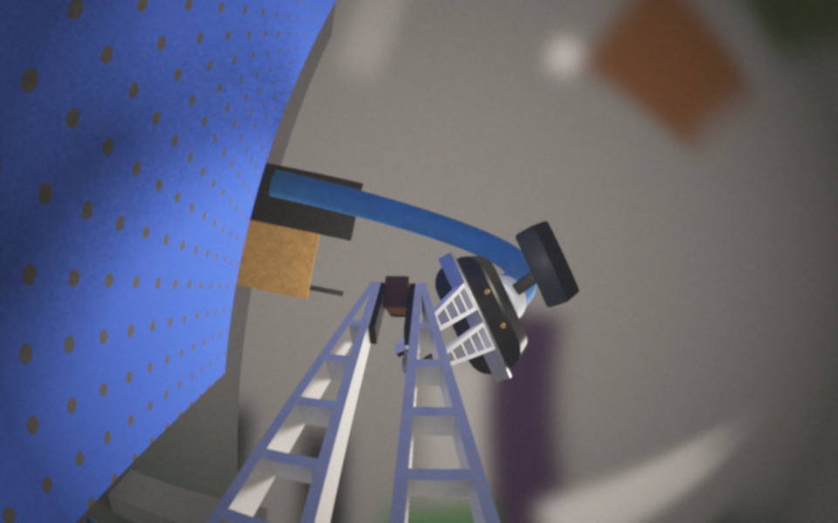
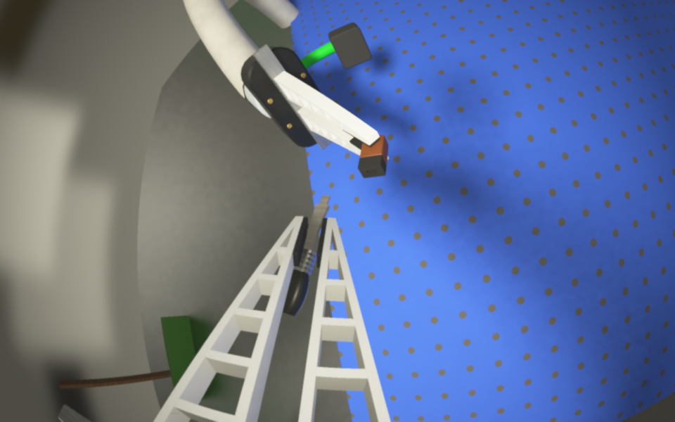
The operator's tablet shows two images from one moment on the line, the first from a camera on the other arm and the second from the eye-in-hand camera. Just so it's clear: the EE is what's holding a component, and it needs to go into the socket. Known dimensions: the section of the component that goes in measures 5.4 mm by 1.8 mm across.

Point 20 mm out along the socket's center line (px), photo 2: (367, 202)
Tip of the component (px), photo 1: (405, 355)
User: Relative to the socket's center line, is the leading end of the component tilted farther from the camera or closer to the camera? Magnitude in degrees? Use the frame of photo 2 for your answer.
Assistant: Closer, 4 degrees
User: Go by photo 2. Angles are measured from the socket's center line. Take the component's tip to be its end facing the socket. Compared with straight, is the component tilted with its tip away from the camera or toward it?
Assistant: It's tilted with its tip toward the camera.
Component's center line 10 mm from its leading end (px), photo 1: (406, 358)
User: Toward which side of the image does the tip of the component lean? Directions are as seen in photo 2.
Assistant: Right
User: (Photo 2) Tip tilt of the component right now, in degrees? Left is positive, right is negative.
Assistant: -6°
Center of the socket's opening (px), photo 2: (371, 171)
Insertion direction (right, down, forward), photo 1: [-0.03, -0.33, -0.94]
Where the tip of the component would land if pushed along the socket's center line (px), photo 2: (331, 175)
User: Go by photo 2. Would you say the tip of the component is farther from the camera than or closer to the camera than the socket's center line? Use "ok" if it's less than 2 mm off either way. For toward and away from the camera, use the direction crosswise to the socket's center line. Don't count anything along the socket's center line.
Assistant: Farther
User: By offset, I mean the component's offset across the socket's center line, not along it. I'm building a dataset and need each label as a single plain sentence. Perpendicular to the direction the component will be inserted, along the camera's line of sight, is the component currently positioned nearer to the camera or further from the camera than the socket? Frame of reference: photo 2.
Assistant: It is positioned further from the camera.
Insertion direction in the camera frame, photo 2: [0.19, -0.86, 0.48]
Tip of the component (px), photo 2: (326, 196)
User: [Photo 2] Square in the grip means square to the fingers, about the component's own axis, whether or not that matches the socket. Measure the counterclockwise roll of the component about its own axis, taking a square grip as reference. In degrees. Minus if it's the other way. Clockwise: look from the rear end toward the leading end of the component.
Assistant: 26
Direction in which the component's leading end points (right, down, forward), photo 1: [-0.03, -0.44, -0.90]
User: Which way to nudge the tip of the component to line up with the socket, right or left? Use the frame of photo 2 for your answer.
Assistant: Right
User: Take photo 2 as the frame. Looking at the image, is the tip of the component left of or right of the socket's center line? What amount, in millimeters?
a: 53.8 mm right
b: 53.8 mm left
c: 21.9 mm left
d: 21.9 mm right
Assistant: c
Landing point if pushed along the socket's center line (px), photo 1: (402, 354)
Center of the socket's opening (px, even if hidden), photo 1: (401, 303)
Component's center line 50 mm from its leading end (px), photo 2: (295, 281)
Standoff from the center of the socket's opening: 14.8 mm
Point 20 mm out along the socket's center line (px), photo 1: (404, 310)
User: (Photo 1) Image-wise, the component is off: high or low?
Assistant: Low
